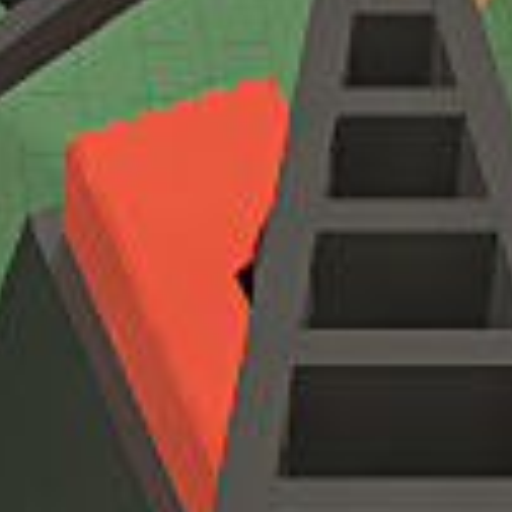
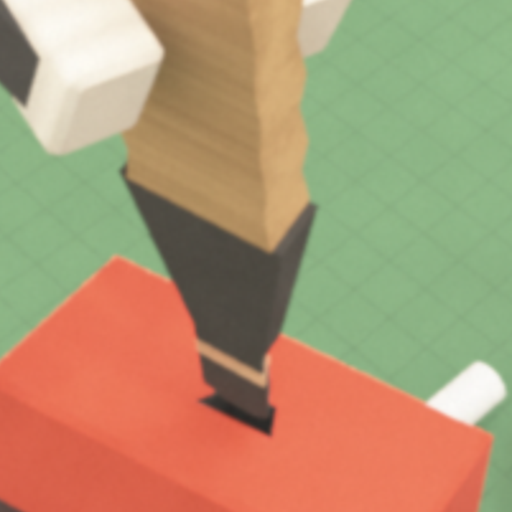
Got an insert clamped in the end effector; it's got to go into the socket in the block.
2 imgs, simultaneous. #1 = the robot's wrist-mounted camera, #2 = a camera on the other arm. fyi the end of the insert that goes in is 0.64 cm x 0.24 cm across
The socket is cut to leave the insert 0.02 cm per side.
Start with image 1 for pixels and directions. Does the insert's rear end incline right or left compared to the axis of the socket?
right
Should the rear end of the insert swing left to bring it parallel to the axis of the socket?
yes
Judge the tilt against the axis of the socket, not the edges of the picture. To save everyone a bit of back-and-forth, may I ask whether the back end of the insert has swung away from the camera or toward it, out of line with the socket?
Away
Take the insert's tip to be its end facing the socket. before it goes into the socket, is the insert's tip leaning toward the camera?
yes
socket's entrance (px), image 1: (263, 291)
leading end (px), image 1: (262, 289)
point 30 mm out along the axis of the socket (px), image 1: (296, 100)
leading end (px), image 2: (244, 404)
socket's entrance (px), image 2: (244, 407)
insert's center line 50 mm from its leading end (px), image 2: (201, 49)
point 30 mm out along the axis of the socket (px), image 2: (254, 136)
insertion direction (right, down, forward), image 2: [-0.12, 0.74, 0.66]
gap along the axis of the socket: 0.4 mm
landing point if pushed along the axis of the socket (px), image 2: (244, 407)
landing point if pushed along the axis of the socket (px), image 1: (262, 291)
